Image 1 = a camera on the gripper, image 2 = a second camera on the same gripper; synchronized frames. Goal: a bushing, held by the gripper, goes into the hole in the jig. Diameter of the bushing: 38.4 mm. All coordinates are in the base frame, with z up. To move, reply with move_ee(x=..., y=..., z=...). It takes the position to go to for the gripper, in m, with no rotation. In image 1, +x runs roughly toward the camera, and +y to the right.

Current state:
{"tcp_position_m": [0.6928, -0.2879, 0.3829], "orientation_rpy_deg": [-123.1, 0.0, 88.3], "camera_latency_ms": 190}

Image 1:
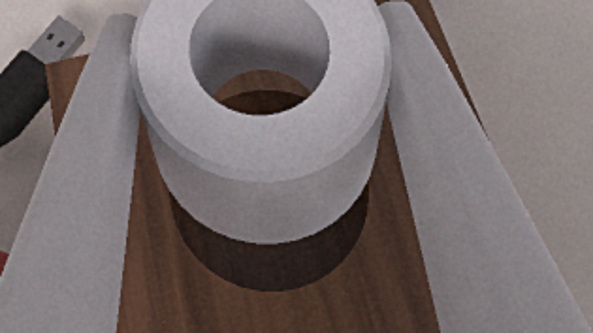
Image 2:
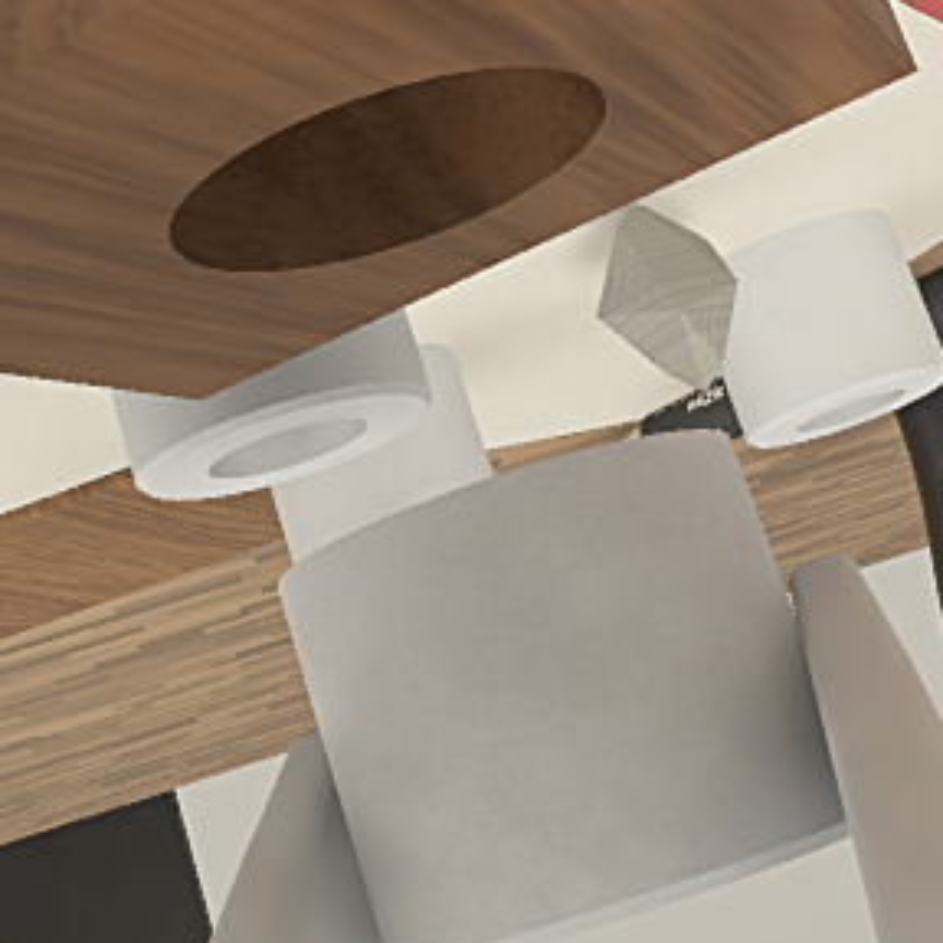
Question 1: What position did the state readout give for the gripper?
[0.6928, -0.2879, 0.3829]
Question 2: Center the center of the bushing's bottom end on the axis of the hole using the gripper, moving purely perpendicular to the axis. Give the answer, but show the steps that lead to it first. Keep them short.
Now at [0.6928, -0.2879, 0.3829]
Move by [0.0001, 0.0002, 0.0000]
x: 0.6928 + 0.0001 = 0.6929
y: -0.2879 + 0.0002 = -0.2877
z: 0.3829 + 0.0000 = 0.3829
Answer: move_ee(x=0.6929, y=-0.2877, z=0.3829)
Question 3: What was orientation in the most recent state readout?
[-123.1, 0.0, 88.3]
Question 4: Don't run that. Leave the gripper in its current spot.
move_ee(x=0.6928, y=-0.2879, z=0.3829)
